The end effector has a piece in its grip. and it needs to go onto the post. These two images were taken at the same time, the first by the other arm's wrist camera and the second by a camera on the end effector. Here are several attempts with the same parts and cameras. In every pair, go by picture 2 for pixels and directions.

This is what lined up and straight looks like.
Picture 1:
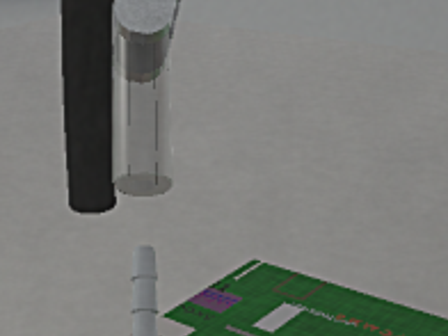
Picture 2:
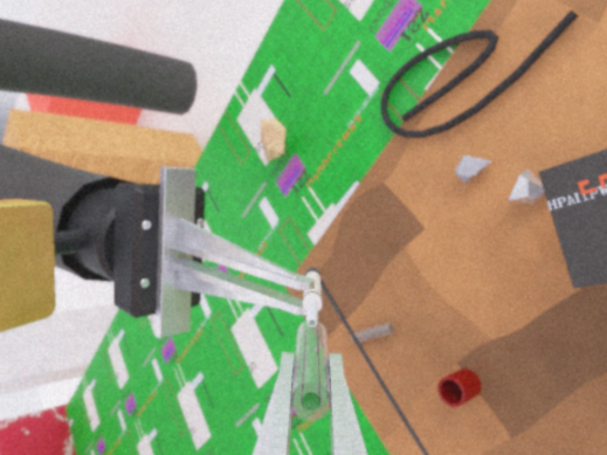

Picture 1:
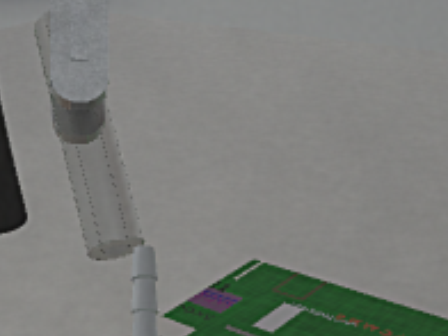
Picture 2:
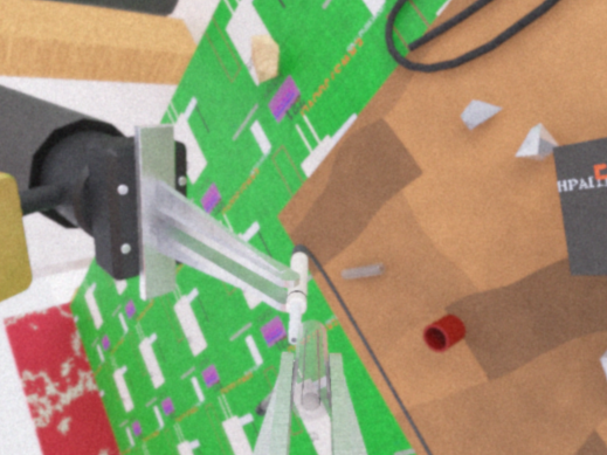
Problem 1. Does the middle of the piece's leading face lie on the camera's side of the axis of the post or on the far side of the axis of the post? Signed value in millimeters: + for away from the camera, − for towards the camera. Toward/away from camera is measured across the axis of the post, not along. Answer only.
-4.3
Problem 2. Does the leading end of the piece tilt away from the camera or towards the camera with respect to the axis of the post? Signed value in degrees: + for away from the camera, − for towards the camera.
13
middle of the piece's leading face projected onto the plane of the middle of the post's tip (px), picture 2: (311, 330)
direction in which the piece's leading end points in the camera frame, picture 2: [0.02, -0.12, 0.99]

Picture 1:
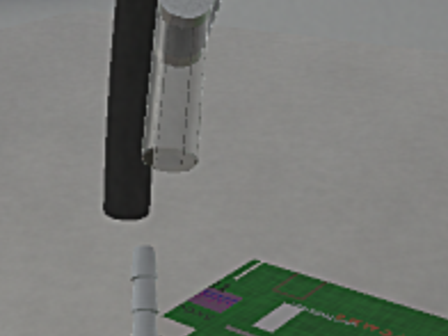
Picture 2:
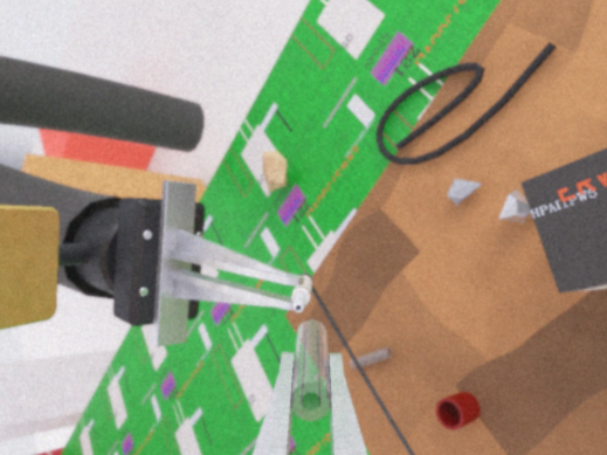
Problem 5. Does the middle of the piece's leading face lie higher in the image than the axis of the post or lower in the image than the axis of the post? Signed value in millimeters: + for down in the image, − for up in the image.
5.0
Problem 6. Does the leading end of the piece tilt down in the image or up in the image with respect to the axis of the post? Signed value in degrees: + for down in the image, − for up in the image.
-6
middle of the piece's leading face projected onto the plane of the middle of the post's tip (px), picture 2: (312, 321)
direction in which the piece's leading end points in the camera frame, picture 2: [0.02, -0.12, 0.99]
